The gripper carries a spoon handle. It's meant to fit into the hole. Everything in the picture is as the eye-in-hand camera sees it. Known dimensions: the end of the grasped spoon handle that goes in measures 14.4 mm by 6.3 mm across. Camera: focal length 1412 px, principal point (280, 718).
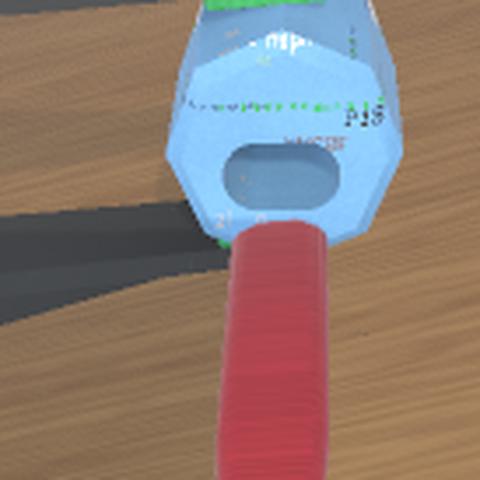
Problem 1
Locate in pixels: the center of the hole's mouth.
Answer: (281, 177)

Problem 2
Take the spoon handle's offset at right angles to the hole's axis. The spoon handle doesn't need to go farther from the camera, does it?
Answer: Yes, it does.

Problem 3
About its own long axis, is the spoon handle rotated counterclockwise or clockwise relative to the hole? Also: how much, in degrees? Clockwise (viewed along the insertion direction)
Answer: 5 degrees counterclockwise

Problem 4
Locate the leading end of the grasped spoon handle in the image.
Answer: (279, 232)

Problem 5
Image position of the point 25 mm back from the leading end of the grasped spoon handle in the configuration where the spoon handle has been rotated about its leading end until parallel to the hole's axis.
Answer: (276, 321)

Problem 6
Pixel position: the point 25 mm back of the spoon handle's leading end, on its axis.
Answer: (276, 324)

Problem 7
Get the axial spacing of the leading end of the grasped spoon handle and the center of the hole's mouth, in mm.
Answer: 32.0

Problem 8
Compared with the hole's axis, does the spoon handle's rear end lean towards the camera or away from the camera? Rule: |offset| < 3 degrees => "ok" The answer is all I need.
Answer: ok

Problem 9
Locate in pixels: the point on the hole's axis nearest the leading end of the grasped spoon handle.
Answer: (278, 273)

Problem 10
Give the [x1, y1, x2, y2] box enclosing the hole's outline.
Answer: [222, 142, 340, 210]

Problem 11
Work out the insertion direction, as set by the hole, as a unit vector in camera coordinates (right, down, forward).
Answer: [0.02, -0.73, 0.69]
